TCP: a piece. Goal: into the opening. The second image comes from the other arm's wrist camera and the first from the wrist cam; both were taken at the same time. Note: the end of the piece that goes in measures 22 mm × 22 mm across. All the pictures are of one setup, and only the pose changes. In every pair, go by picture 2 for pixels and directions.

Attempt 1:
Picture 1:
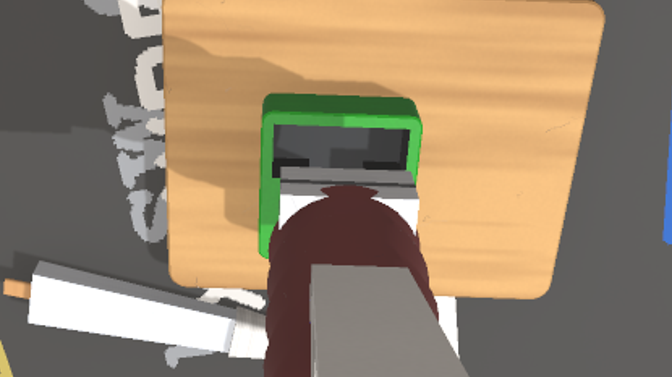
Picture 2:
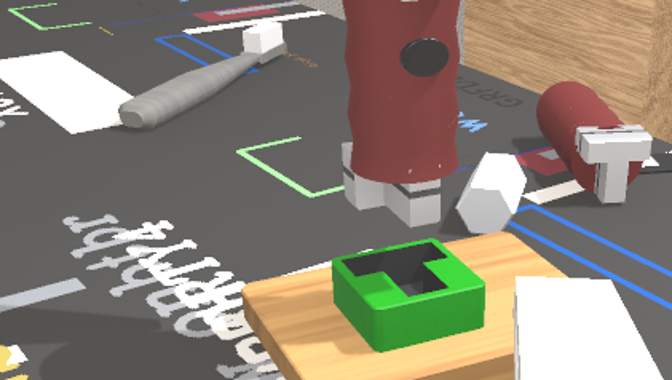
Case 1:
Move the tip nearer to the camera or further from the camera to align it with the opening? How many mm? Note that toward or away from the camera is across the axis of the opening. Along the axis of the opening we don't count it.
0.0 mm

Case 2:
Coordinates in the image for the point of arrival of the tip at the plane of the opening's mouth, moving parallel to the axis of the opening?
[407, 270]

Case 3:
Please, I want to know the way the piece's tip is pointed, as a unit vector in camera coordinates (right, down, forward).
[-0.02, 0.84, 0.55]

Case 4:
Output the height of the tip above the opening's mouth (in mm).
16.4 mm

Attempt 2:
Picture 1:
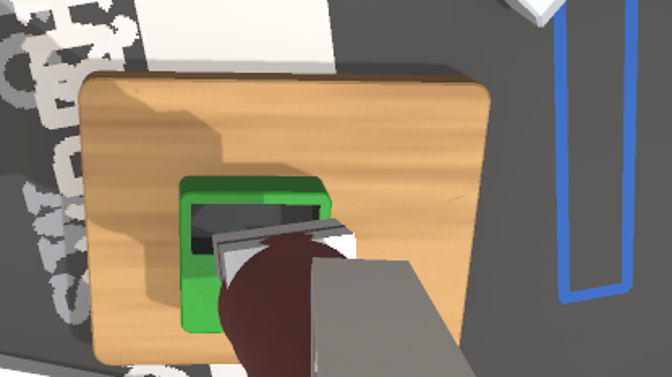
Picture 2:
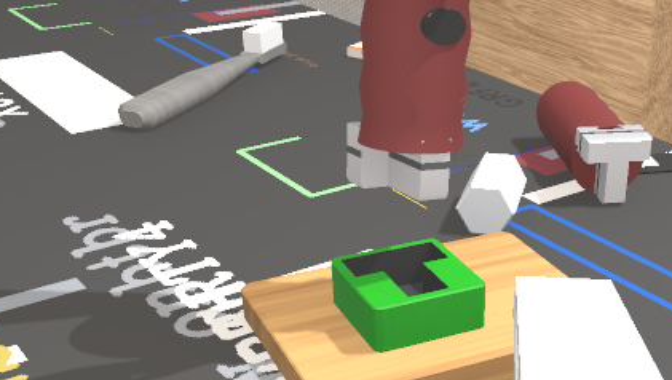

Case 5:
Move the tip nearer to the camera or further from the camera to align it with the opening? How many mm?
nearer, 4.3 mm

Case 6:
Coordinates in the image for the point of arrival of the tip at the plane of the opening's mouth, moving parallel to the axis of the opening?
[410, 262]

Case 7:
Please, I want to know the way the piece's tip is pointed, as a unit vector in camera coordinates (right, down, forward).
[-0.07, 0.90, 0.42]

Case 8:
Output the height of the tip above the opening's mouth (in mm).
19.6 mm
